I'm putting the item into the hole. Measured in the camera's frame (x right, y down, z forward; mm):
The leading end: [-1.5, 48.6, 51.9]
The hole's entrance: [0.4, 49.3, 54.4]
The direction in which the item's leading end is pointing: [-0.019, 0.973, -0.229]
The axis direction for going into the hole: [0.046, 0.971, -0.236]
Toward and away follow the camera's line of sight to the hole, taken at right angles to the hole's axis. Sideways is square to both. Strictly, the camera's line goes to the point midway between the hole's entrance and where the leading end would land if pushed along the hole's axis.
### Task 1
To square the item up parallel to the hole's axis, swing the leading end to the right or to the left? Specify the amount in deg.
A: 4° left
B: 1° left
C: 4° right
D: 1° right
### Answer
C
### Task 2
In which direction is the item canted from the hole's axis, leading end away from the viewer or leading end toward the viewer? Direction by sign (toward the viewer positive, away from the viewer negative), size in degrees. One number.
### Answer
-1
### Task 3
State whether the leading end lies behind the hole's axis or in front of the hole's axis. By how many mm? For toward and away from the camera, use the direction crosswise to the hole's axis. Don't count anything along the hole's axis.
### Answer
2.6 mm in front
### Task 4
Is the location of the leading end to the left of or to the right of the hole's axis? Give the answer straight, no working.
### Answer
Left
